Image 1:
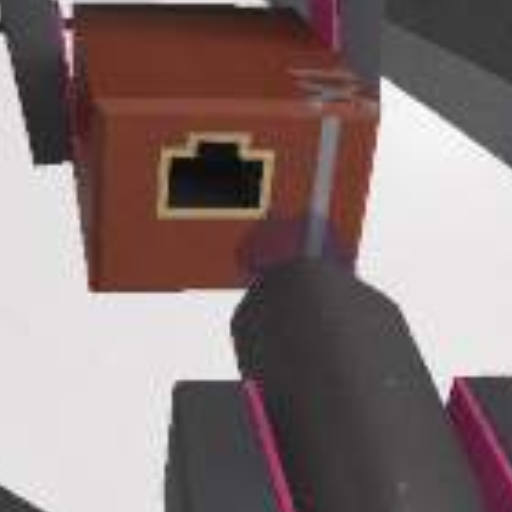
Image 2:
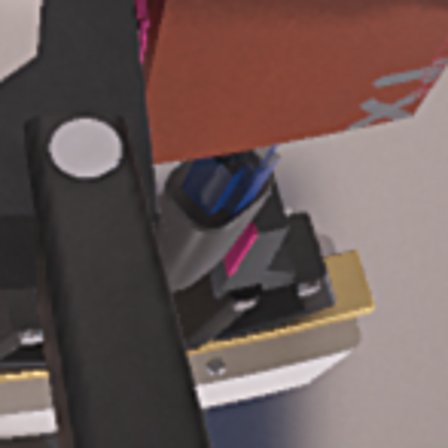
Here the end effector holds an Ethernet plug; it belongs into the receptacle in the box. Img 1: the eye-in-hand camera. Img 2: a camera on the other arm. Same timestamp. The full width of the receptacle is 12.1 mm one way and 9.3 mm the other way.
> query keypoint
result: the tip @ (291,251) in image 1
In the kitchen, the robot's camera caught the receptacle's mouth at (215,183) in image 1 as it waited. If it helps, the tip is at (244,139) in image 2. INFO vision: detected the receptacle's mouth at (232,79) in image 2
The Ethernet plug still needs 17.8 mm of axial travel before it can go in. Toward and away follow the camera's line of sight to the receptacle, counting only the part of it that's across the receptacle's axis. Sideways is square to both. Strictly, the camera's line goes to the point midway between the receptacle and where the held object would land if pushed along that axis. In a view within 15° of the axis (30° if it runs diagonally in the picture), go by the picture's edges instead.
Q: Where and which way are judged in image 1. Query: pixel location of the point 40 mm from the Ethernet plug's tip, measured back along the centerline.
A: (374,498)
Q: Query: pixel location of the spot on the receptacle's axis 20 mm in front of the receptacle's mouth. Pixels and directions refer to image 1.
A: (247,261)
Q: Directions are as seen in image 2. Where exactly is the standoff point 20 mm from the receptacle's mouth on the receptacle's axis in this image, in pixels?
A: (205,151)
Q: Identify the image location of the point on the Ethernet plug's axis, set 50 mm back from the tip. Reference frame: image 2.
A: (177,256)
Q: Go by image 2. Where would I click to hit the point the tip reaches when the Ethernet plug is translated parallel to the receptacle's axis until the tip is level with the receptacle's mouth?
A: (272,74)
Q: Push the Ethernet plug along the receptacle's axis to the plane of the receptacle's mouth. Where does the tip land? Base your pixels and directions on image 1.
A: (257,182)
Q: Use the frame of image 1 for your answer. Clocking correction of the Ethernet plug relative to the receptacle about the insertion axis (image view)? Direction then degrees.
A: CCW 29.4 deg
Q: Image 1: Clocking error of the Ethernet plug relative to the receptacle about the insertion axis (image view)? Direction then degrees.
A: CW 29.4 deg
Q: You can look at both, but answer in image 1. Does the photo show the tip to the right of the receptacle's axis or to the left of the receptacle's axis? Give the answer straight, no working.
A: Right
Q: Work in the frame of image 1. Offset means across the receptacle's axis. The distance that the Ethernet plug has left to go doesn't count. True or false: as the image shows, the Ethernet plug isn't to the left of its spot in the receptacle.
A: True
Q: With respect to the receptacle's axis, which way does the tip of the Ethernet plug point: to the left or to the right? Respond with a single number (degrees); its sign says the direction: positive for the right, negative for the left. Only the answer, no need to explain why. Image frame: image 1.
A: 2.9
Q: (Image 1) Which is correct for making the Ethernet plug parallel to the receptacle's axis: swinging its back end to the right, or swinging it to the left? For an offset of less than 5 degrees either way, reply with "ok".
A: ok
